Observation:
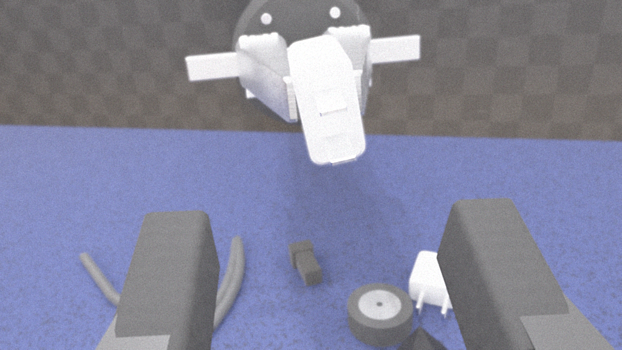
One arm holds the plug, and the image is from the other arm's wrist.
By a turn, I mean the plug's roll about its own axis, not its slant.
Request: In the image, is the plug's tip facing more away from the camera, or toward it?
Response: toward
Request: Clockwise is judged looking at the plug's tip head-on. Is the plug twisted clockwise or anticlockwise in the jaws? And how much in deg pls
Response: anticlockwise, 8°
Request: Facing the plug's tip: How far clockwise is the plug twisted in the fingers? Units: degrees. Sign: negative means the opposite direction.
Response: -8
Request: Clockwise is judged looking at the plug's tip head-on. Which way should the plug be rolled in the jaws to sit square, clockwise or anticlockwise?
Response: clockwise
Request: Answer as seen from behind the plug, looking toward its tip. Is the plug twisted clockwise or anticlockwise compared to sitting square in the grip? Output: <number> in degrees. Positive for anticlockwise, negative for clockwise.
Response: -8
